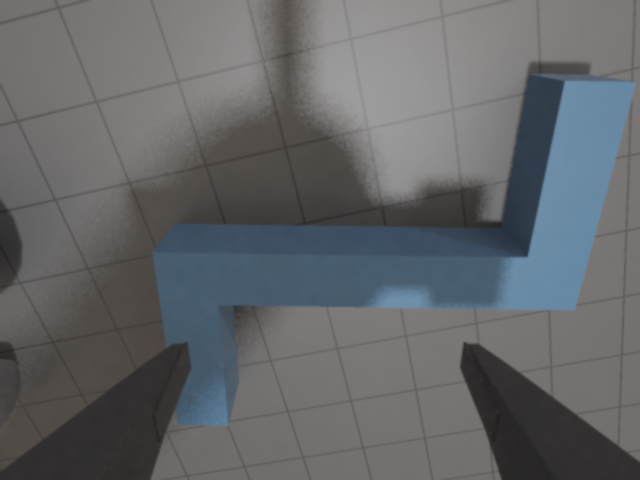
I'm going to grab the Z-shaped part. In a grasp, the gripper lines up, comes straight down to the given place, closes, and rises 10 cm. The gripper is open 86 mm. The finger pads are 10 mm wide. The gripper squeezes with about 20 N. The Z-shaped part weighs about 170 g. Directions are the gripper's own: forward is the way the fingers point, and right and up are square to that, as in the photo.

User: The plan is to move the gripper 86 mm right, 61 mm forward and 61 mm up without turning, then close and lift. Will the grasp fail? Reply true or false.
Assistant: false
